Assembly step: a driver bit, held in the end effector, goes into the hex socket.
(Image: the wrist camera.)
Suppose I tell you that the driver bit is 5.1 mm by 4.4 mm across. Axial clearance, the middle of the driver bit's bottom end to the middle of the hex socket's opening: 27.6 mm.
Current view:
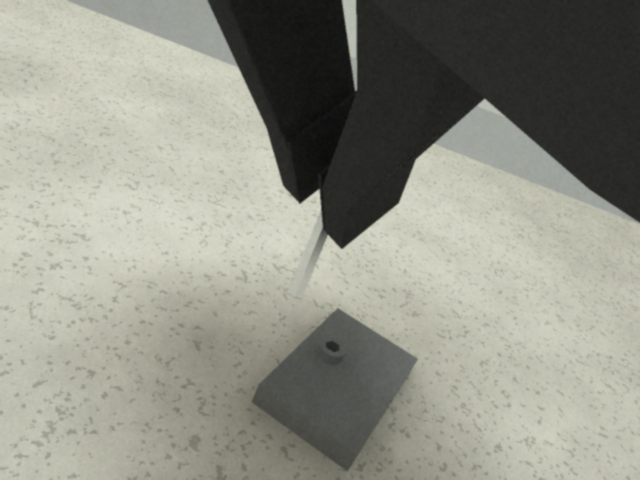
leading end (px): (294, 294)
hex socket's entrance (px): (332, 346)
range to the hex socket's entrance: 19.4 cm
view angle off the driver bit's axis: 69 degrees
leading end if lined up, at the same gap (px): (362, 284)
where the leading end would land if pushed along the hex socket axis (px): (267, 362)
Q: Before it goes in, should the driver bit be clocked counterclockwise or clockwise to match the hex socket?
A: counterclockwise
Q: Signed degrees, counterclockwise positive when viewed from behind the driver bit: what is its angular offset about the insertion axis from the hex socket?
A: -10
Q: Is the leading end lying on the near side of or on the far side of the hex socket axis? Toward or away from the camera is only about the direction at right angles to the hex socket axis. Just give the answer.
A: near side
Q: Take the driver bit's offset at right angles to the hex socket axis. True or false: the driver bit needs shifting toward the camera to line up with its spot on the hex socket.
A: False
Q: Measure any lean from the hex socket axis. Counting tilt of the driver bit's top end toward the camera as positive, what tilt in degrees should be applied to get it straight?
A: 14°
